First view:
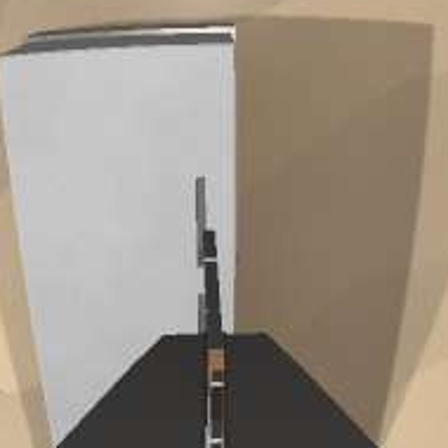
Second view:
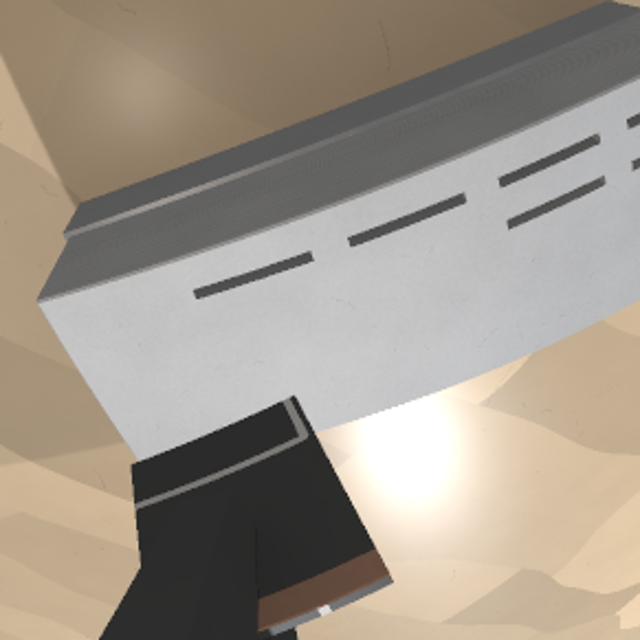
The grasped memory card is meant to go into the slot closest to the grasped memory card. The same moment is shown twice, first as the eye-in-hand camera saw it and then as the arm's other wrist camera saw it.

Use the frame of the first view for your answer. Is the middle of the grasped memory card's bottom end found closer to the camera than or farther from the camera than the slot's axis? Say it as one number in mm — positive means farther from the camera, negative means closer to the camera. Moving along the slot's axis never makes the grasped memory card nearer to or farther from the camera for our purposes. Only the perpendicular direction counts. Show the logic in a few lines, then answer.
The first view: leading end at (210, 281), slot at (201, 223)
The second view: leading end at (214, 436), slot at (252, 276)
Let g be the gap along the axis, d the offset away from the first view's camera, and s the offset to the right in the first view
s ≈ 1.9 mm
In the first view it looks 10.6 mm out along the axis: 0.38 g + 0.93 d - 0.01 s = 10.6
In the second view it looks 21.7 mm out along the axis: 0.52 g - 0.24 d - 0.82 s = 21.7
Solving: g = 42.1 mm, d = -5.8 mm
So: -5.8

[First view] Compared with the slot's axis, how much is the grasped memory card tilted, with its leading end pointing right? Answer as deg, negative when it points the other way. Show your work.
Leading end at (210, 281)
30 mm back along its center line: (216, 410)
If it were straight, that would be at (210, 376)
The difference has a component of 7.0 px right
At about 6.73 px/mm, that's 7.0 / 6.73 = 1.0 mm
Its rear end leans asin(1.0 / 30) = 2° that way, so its leading end points left
So: -2

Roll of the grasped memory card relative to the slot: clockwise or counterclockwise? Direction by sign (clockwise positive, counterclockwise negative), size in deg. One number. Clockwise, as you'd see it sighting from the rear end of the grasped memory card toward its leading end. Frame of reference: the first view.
-1

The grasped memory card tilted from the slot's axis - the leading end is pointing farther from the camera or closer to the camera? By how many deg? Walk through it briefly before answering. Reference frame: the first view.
Leading end at (210, 281)
30 mm back along its center line: (216, 410)
If it were straight, that would be at (210, 376)
The difference has a component of 37.6 px farther from the camera
At about 5.36 px/mm, that's 37.6 / 5.36 = 7.0 mm
Its rear end leans asin(7.0 / 30) = 13° that way, so its leading end points closer to the camera
So: 13° closer

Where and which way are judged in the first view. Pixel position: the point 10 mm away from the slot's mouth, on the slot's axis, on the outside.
(200, 239)

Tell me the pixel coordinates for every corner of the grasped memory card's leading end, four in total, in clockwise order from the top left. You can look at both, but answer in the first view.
(202, 229), (214, 228), (216, 327), (205, 327)

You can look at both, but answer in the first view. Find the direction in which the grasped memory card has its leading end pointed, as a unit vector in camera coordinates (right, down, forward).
[0.03, -0.69, 0.72]

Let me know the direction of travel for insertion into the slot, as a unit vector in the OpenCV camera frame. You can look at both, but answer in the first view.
[0.08, -0.51, 0.86]

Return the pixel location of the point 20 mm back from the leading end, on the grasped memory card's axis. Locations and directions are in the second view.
(247, 544)

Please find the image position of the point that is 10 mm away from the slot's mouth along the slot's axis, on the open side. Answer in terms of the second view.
(254, 304)

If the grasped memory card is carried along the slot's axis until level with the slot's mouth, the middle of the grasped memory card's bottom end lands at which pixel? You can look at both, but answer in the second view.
(221, 277)

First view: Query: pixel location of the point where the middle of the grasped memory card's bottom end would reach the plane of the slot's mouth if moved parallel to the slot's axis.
(209, 202)
